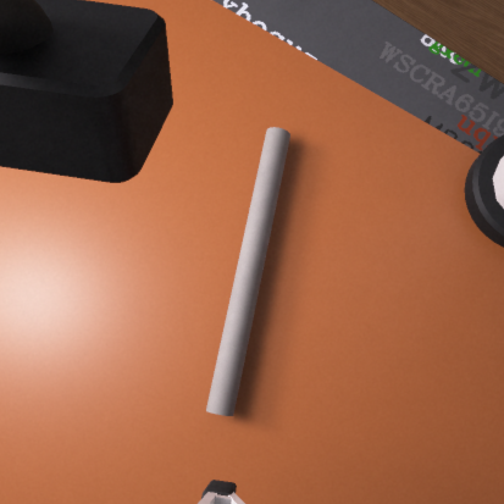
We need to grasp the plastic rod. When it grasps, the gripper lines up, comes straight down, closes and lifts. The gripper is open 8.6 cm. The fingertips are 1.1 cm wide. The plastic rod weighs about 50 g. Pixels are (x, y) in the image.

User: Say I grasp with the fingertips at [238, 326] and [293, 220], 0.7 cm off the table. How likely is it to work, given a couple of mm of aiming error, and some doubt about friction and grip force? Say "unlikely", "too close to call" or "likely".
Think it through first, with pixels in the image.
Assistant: Way in: a finger hits the plastic rod at [236, 325].
Answer: unlikely
